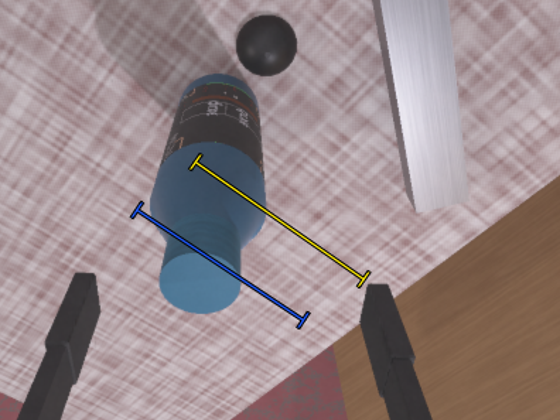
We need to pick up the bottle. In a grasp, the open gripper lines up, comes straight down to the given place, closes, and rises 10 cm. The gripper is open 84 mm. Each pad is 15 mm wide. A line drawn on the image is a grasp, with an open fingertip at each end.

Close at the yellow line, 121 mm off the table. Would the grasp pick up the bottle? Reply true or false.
false
